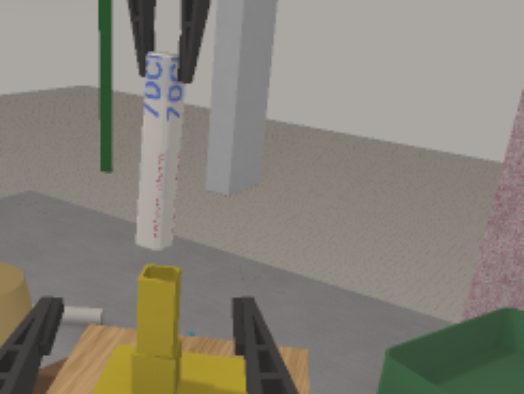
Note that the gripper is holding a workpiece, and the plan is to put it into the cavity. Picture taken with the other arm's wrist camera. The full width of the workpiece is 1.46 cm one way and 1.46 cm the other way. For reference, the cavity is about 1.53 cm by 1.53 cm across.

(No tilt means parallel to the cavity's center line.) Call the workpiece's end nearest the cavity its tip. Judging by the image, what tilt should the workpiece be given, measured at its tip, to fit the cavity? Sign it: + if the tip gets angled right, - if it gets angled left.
2°

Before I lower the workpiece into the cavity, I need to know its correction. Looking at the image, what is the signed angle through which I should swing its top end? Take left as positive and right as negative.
2°

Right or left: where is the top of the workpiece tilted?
right

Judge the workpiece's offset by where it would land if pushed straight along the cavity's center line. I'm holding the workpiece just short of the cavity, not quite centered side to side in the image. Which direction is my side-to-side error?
Leftward.

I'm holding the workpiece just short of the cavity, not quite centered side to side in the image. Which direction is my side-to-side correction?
Rightward.
